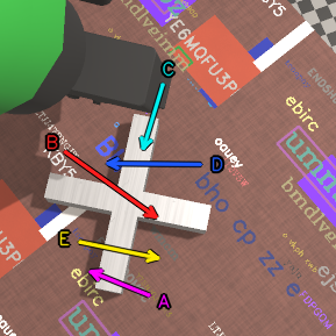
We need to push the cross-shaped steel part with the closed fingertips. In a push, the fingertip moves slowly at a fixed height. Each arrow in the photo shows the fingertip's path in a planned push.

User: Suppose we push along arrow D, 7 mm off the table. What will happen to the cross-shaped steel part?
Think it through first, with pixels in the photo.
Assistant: The push goes from (200, 164) to (108, 163).
In the photo, it goes mostly left.
The center of mass is at (128, 203).
The push's line passes above the center of mass.
Pushing left, above the center of mass, turns it counterclockwise.
Answer: It slides, and turns counterclockwise by about 35° (seen from above).
